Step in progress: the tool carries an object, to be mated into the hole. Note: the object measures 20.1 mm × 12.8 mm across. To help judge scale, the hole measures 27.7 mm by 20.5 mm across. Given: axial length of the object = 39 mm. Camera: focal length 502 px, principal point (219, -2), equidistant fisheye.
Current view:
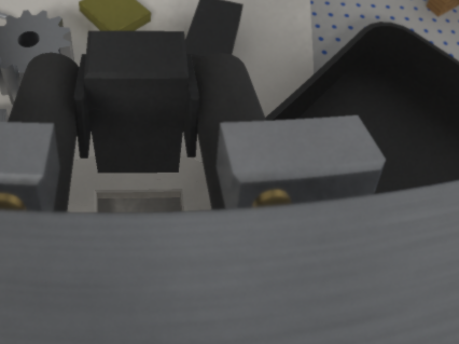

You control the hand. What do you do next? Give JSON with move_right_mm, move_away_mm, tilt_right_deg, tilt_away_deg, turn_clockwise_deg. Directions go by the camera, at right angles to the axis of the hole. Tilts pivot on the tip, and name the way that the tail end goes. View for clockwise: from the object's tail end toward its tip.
{"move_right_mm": -0.1, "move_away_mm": -1.8, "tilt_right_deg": 0, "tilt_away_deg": 0, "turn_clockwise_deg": 0}
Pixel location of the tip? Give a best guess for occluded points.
(137, 152)
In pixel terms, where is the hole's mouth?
(139, 219)
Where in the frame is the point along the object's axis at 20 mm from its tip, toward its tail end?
(136, 107)
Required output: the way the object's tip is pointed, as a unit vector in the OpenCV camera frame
[-0.12, 0.75, 0.65]
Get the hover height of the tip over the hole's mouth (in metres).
0.039 m
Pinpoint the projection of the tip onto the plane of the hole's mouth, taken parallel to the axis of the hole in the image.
(139, 214)
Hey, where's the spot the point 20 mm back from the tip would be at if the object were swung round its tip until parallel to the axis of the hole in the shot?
(136, 107)
